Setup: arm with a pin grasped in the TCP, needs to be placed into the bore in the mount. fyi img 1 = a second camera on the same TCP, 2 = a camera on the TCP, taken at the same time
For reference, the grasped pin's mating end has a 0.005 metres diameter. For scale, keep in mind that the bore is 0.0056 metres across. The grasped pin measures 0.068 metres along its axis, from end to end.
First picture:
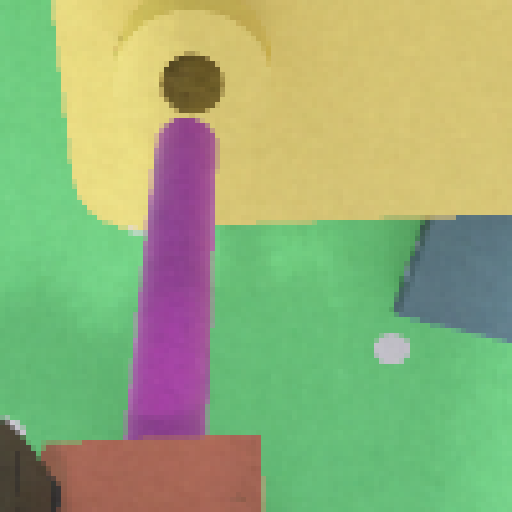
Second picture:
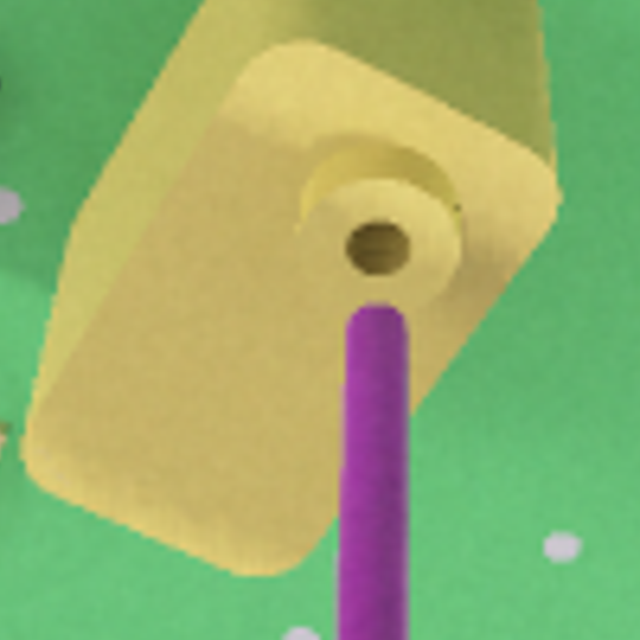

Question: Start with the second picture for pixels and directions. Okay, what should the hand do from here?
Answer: It's lined up and straight, so slide it straight in.
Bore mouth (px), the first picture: [192, 84]
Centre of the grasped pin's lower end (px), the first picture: [186, 145]
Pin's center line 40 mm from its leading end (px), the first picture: [167, 407]
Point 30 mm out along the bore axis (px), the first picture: [182, 238]
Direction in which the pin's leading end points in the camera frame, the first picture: [0.04, -0.60, 0.80]
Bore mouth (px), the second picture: [378, 248]
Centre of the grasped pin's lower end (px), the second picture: [377, 329]
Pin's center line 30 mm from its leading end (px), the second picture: [372, 562]
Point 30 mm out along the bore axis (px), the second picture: [373, 455]
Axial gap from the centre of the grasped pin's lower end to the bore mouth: 13 mm
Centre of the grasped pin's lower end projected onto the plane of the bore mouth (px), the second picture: [379, 246]
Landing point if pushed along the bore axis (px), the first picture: [190, 85]
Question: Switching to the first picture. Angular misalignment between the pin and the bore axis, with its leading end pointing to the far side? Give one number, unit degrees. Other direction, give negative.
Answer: 0
